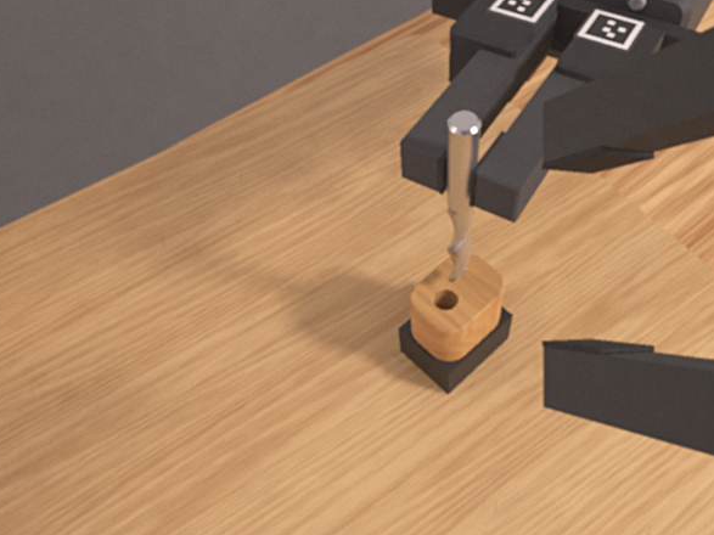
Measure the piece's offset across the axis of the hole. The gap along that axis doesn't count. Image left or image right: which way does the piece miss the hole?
Image right
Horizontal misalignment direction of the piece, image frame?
right
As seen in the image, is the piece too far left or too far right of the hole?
Too far right
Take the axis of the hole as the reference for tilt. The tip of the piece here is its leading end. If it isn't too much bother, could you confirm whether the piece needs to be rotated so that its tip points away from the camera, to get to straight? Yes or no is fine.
No
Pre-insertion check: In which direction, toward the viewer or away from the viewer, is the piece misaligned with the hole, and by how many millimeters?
Away from the viewer, 6.1 mm
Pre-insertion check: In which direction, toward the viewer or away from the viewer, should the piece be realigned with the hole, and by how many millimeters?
Toward the viewer, 6.1 mm
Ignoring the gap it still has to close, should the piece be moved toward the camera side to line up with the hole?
Yes
